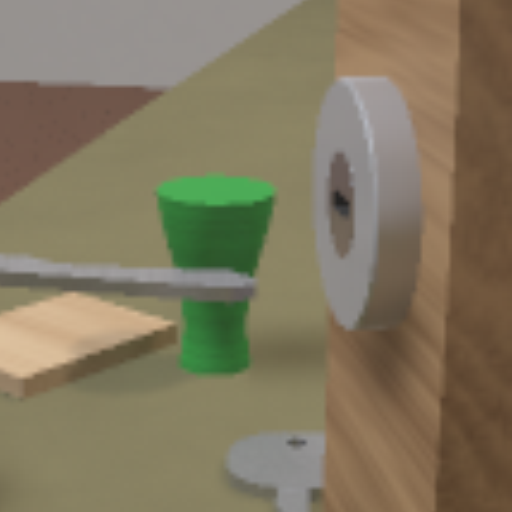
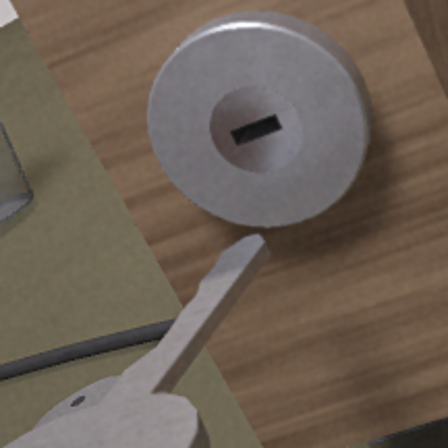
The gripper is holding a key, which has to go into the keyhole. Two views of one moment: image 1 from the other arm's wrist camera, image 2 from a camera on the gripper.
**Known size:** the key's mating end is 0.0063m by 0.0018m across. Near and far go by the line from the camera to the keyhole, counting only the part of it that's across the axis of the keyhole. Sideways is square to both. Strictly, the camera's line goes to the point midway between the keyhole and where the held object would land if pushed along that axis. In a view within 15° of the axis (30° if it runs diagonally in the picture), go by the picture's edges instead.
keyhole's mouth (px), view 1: (341, 204)
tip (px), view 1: (255, 288)
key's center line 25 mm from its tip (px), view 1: (42, 273)
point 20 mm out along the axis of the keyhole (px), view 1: (168, 210)
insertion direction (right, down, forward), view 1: [0.98, -0.03, 0.19]
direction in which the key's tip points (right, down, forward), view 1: [0.99, 0.07, 0.08]
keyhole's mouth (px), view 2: (256, 130)
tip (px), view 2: (254, 241)
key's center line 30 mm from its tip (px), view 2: (141, 389)
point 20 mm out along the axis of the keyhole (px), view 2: (216, 203)
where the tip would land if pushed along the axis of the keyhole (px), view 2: (270, 206)
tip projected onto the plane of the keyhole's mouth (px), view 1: (331, 284)

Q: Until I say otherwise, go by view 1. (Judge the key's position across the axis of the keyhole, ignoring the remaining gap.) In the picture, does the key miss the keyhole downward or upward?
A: It misses downward in the picture.

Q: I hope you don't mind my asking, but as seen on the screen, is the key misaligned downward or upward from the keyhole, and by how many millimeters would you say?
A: Downward, 9.3 mm

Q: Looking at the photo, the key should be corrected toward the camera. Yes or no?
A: Yes

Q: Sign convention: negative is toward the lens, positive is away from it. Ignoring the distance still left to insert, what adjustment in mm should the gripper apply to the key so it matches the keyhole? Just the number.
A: -6.2

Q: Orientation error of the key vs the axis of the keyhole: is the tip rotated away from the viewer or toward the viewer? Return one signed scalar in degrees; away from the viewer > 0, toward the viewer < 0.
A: -6

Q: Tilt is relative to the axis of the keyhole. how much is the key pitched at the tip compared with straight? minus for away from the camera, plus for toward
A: +6°

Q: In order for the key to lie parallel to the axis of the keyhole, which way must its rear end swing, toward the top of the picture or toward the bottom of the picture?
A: down

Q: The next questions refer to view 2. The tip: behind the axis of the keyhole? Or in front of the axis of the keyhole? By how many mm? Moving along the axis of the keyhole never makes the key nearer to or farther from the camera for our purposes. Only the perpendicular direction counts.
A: behind, 9.4 mm

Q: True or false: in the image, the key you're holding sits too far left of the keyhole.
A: False

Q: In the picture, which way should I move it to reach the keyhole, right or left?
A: left
